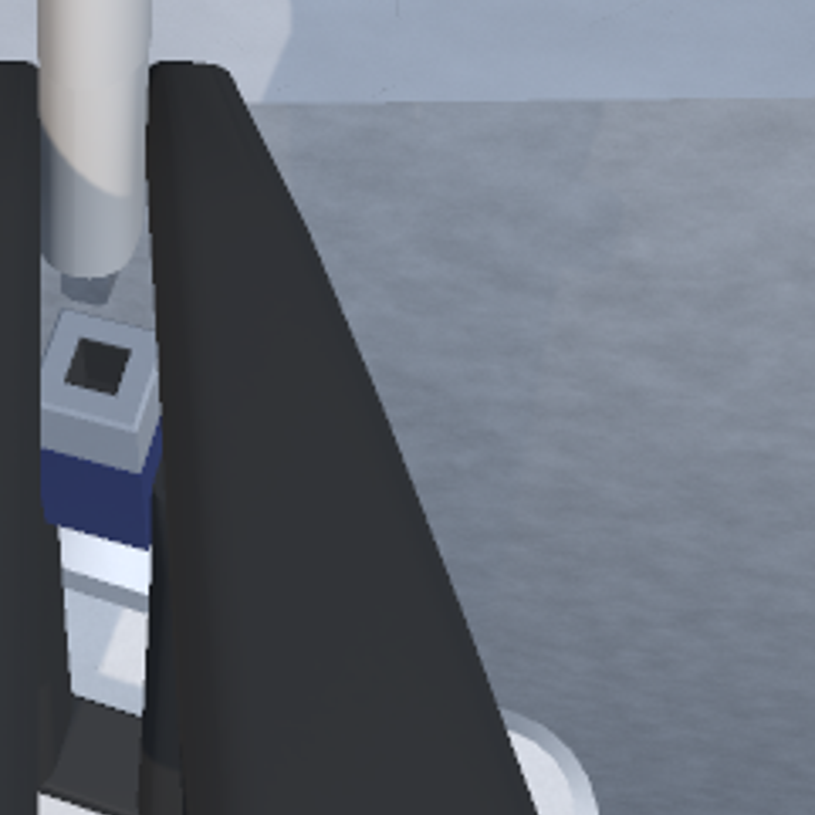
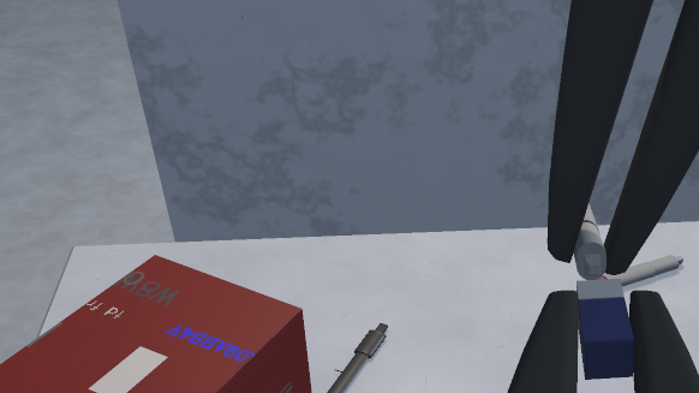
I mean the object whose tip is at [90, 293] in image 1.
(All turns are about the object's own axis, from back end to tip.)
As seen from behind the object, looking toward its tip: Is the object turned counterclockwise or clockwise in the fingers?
clockwise
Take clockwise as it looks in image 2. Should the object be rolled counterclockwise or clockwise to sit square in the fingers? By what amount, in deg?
clockwise, 16.8 degrees
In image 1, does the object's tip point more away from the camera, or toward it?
away
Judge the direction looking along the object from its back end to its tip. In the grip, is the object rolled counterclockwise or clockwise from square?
clockwise
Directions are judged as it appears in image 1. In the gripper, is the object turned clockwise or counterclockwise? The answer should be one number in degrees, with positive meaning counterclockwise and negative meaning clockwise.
-16.8
